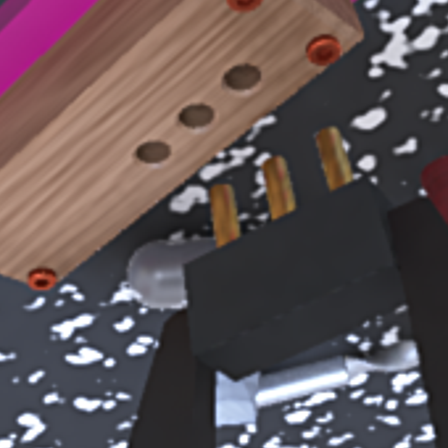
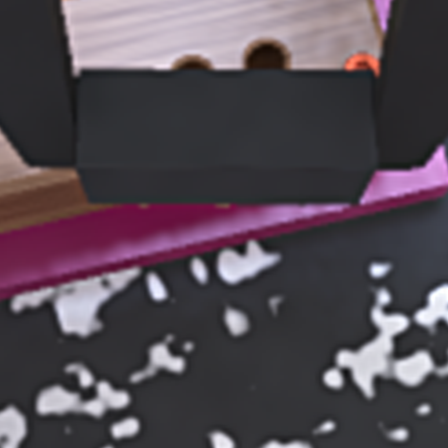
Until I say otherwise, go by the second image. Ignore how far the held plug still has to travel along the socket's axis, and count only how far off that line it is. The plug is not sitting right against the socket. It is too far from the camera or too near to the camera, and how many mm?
Too near to the camera, by 19 mm.

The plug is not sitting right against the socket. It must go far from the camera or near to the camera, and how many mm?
Far from the camera, by 19 mm.

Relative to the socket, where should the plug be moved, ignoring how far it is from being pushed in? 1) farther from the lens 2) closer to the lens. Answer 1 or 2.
1

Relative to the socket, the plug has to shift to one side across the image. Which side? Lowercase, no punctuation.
left

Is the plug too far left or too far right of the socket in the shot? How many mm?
Right, 4 mm

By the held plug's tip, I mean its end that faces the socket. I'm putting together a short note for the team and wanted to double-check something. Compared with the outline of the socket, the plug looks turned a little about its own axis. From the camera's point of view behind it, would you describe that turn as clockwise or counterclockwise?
Clockwise

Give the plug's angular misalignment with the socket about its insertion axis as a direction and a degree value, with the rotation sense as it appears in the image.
clockwise 14 deg
